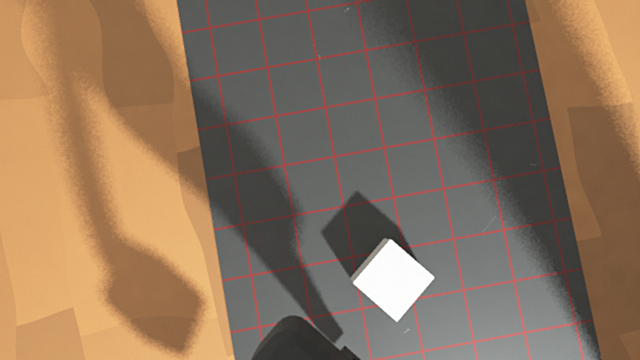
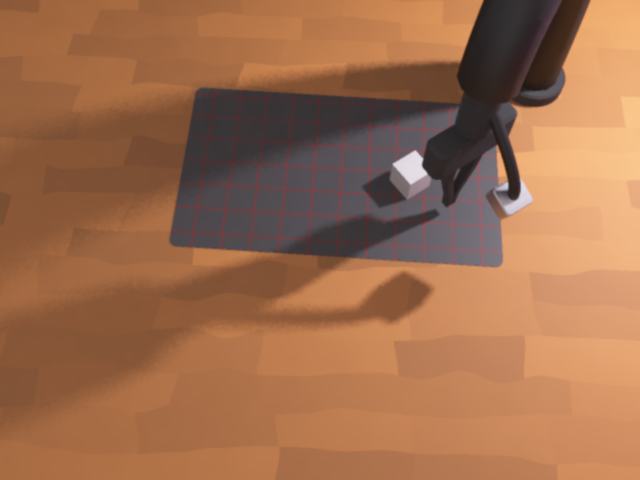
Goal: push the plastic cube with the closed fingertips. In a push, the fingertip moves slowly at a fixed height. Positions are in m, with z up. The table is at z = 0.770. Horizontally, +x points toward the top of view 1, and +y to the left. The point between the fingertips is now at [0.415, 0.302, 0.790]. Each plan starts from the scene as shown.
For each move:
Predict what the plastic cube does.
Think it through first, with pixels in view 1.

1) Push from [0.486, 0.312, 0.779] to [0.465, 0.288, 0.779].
Center of mass: [390, 277]
Path: [331, 252] to [366, 283]
Looking along the push, its line passes 0.014 m right of the center of mass.
Pushing on the right turns it counterclockwise.
Answer: It slides, and turns counterclockwise by about 30° (seen from above).

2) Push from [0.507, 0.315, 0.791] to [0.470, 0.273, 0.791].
Center of mass: [390, 277]
Path: [327, 223] to [389, 277]
The line of the push goes through the center of mass.
That leaves almost no lever to turn it.
Answer: It slides along with almost no turn.

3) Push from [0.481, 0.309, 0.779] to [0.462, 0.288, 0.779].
Center of mass: [390, 277]
Path: [336, 260] to [366, 286]
Looking along the push, its line passes 0.016 m right of the center of mass.
Pushing on the right turns it counterclockwise.
Answer: It slides, and turns counterclockwise by about 35° (seen from above).

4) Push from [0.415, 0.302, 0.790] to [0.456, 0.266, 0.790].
Center of mass: [390, 277]
Path: [348, 358] to [400, 297]
Looking along the push, its line passes 0.013 m right of the center of mass.
Pushing on the right turns it counterclockwise.
Answer: It slides, and turns counterclockwise by about 15° (seen from above).
